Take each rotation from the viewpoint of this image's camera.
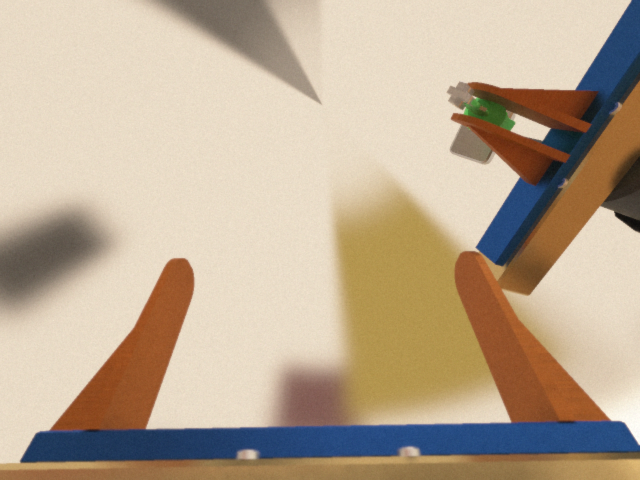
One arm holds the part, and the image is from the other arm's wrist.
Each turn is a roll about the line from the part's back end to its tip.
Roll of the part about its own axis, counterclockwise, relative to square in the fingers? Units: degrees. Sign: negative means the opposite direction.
-7
